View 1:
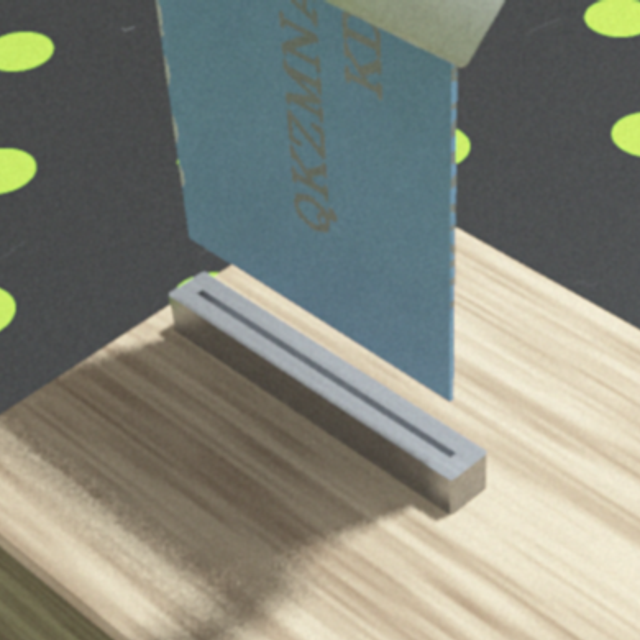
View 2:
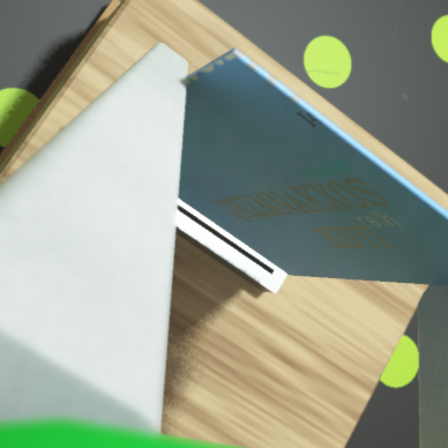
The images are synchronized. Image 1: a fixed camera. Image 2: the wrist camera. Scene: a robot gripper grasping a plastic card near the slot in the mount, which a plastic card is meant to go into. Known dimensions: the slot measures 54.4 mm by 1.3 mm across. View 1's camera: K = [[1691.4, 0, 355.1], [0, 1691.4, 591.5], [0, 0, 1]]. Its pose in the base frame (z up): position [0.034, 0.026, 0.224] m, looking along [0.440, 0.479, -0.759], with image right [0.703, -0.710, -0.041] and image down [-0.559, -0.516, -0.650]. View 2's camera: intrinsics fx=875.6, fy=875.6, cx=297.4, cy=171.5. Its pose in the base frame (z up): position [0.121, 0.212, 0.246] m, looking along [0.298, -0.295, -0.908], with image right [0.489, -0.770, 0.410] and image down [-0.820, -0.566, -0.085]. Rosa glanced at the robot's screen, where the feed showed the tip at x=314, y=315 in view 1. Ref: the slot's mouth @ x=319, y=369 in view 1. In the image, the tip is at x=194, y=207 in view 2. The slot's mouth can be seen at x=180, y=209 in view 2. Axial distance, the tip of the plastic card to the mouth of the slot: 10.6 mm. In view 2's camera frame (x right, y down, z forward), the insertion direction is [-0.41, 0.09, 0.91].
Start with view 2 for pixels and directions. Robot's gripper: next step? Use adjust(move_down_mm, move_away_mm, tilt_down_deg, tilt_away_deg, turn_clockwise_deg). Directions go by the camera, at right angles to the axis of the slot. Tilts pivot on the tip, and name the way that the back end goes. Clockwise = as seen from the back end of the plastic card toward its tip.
adjust(-0.1, 0.1, 0, 0, 0)
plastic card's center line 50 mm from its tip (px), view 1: x=292, y=2
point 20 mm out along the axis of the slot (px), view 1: x=311, y=263
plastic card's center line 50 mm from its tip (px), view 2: x=287, y=194
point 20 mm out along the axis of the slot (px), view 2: x=208, y=204
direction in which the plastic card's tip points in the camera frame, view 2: [-0.41, 0.08, 0.91]
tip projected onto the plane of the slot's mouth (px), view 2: x=180, y=209
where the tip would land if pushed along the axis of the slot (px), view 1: x=319, y=369
